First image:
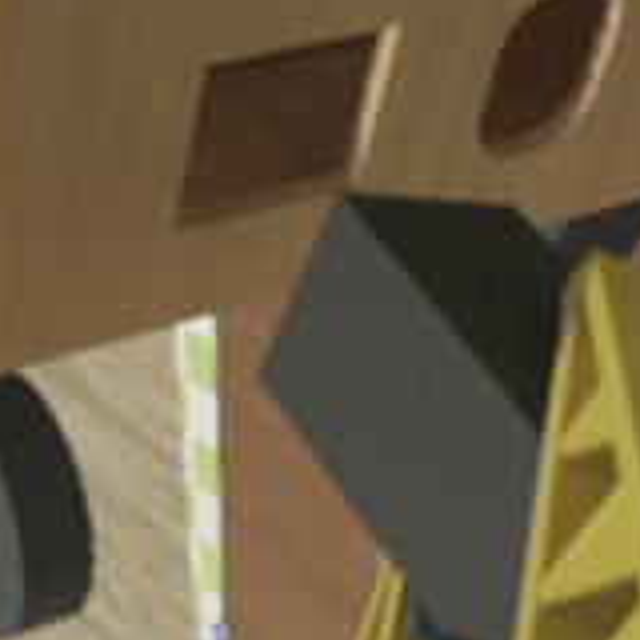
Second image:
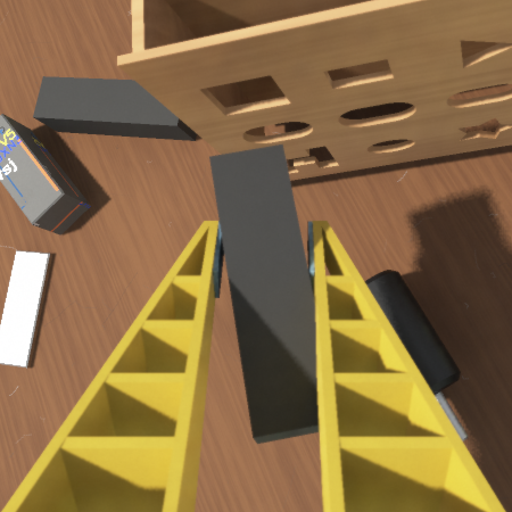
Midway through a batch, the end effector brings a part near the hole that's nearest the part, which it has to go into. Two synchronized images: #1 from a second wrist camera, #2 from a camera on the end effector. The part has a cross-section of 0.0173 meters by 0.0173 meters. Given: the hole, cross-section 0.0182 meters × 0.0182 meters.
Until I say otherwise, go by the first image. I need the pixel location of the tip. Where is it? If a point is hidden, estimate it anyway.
[386, 289]

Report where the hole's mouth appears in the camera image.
[285, 130]

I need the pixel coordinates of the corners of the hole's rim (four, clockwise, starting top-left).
[206, 65], [399, 26], [355, 188], [171, 234]

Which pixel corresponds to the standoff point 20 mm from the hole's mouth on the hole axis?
[410, 289]

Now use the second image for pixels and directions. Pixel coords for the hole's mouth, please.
[246, 96]

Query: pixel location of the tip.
[248, 166]

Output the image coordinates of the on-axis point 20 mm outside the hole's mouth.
[251, 171]

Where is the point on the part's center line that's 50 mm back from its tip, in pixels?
[285, 372]

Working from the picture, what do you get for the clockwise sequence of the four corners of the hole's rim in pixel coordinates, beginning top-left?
[199, 89], [270, 75], [290, 103], [225, 115]

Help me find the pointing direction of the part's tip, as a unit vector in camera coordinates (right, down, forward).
[-0.18, -0.90, 0.40]

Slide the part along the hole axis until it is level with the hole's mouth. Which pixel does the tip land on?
[243, 94]

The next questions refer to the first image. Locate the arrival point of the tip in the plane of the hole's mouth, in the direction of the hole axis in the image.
[266, 136]

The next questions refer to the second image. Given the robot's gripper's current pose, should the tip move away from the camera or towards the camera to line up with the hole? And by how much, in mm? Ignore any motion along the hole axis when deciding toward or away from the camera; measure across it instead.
away, 1.6 mm

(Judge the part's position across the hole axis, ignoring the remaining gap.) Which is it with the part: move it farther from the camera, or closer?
Move it farther from the camera, 1.6 mm.

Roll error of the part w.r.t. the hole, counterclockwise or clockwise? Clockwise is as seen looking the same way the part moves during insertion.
clockwise

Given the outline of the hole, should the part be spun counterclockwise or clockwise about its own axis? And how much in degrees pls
counterclockwise, 16°

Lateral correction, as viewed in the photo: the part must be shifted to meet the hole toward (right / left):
Right

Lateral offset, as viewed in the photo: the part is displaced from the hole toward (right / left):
Left

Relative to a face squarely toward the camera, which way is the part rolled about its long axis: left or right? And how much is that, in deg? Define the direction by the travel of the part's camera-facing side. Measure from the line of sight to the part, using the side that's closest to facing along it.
right, 1°

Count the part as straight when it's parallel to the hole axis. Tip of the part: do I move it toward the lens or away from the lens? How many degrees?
Toward the lens, 6°

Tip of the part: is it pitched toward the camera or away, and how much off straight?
Away, 6°

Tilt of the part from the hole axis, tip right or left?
left

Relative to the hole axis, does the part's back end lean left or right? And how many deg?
right, 6°
